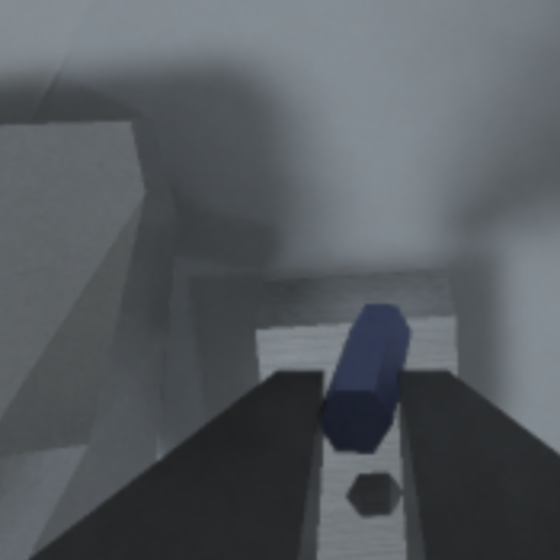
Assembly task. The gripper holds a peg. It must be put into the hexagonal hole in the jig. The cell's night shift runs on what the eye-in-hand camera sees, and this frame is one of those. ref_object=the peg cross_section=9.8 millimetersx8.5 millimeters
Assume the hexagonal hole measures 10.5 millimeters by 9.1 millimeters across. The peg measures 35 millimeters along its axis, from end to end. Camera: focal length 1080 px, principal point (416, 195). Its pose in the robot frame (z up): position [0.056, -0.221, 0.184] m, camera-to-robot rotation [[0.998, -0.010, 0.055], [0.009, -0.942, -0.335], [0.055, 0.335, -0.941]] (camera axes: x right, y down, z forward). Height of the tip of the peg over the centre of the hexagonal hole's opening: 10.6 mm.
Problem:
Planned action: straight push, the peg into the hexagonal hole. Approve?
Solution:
Not yet. Swing the peg's tail end 7° right and 8° to the far side, pivoting on its tip. Roll it 4° counterclockwise, as seen from its tail end. Shift the peg 2 mm left and 38 mm to the far side. Then slide it straight in.
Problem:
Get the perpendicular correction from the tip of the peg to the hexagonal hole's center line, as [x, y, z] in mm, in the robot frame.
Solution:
[-0.9, -38.1, 0.0]
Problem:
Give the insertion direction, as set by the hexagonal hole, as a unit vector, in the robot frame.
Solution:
[0.00, 0.00, -1.00]
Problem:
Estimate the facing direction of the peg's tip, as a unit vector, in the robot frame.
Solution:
[0.12, -0.13, -0.98]
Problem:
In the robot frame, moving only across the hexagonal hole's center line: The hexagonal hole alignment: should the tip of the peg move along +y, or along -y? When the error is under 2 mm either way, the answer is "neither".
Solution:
-y
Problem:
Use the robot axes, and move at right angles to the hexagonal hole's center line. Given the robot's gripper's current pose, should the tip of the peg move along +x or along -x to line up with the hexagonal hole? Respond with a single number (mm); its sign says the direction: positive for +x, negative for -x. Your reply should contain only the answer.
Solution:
-1
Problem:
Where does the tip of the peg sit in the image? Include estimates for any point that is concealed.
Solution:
(380, 330)
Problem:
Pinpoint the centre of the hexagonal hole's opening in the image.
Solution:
(375, 495)
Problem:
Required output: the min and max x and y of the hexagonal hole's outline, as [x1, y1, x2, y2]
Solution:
[347, 472, 402, 517]
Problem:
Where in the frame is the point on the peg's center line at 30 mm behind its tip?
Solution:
(359, 405)
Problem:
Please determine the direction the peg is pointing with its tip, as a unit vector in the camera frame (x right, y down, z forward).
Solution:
[0.06, -0.21, 0.98]
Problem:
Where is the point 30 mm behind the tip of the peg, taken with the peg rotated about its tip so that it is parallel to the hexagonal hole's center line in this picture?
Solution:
(386, 433)
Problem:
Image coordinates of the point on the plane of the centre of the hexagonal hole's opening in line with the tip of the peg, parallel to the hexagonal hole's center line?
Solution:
(379, 301)
